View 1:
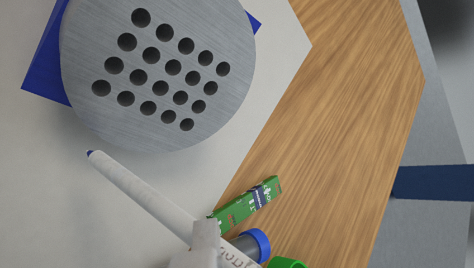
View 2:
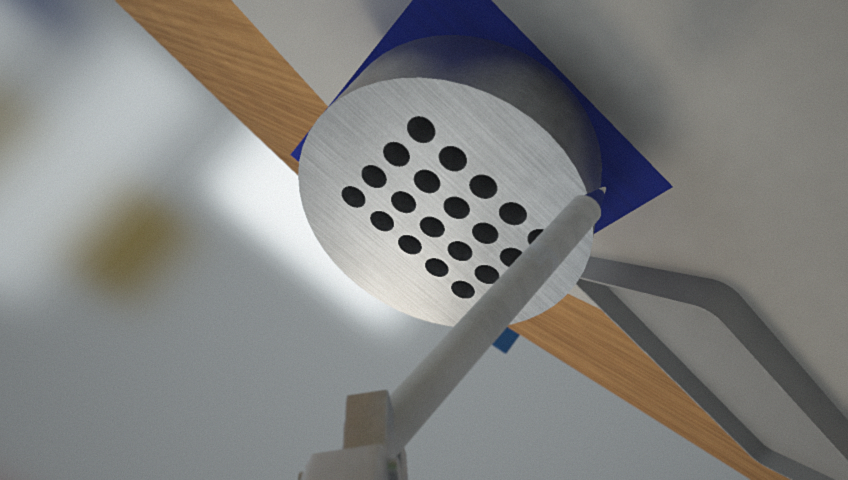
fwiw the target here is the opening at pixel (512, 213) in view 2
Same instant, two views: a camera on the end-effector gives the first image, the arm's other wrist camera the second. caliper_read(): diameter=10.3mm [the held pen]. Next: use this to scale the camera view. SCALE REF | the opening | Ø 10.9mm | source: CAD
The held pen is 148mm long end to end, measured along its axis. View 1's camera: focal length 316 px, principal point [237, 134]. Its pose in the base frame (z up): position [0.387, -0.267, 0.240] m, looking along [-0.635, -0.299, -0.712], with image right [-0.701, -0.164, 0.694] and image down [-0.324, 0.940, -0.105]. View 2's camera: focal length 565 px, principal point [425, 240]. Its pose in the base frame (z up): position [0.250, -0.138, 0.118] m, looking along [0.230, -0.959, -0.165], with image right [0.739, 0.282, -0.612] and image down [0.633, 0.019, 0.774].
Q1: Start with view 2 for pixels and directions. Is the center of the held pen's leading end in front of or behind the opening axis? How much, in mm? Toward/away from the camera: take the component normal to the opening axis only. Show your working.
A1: View 2: leading end at [604, 188], opening at [512, 213]
View 1: leading end at [86, 150], opening at [126, 98]
Let g be the gap along the axis, d the offset away from view 2's camera, and s the offset to the right in view 2
s ≈ 28.8 mm
In view 2 it looks -17.1 mm out along the axis: 0.61 g + 0.79 d - 0.09 s = -17.1
In view 1 it looks 21.4 mm out along the axis: 0.44 g - 0.88 d - 0.18 s = 21.4
Solving: g = 9.3 mm, d = -25.6 mm
Final answer: 25.6 mm in front

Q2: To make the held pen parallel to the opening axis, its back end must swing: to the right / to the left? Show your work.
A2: Leading end at [604, 188]
50 mm back along its center line: [523, 278]
If it were straight, that would be at [590, 291]
The difference has a component of 67.2 px to the left
At about 3.76 px/mm, that's 67.2 / 3.76 = 17.9 mm
Its back end leans asin(17.9 / 50) = 21° that way, so its leading end points to the right
Final answer: right

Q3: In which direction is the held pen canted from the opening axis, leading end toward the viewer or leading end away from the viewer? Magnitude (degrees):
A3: 5° toward
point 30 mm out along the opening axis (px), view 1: [135, 121]
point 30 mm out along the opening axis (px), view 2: [496, 264]
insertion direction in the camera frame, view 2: [0.30, -0.62, 0.72]
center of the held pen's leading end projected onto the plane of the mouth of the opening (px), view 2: [606, 173]
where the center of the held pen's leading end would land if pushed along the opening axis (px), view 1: [85, 143]

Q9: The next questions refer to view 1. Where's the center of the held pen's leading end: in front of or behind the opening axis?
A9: behind

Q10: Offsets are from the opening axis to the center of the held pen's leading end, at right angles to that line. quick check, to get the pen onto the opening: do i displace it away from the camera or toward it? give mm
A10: toward the camera, 24.5 mm

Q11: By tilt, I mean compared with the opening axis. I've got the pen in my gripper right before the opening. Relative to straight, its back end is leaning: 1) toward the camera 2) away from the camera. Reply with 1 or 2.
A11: 1
